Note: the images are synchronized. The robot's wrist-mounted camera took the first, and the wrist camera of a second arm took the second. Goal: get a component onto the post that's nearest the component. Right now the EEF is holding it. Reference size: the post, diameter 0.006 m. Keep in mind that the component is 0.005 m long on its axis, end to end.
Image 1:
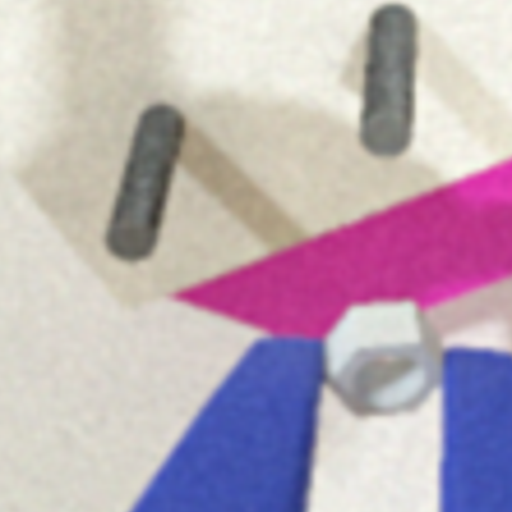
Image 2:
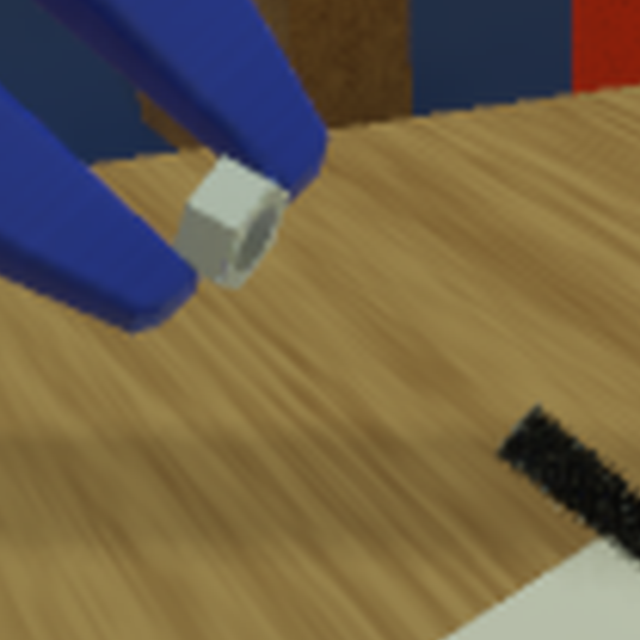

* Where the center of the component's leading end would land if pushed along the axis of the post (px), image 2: (506, 444)
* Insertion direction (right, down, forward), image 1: [0.01, -0.48, 0.88]
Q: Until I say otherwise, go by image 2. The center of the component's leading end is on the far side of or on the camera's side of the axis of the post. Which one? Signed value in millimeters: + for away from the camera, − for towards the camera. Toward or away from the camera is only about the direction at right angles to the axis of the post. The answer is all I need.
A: +1
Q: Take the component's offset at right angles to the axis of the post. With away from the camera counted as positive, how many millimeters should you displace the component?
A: -1 mm
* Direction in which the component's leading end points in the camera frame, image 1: [-0.14, -0.54, 0.83]
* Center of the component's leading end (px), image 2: (256, 239)
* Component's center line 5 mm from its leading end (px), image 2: (207, 211)
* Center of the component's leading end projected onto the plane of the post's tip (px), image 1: (392, 151)
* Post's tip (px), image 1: (385, 137)
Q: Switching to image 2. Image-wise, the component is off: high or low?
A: Low
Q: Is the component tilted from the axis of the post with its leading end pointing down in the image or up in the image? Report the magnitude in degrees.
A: Up, 10°
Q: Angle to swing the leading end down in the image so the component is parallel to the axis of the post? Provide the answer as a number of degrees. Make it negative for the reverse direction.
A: +10
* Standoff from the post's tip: 28 mm
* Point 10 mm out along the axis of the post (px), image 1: (381, 197)
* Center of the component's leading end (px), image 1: (381, 337)
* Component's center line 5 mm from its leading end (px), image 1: (387, 380)
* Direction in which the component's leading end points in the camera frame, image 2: [0.86, 0.49, -0.12]
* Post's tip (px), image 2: (516, 429)
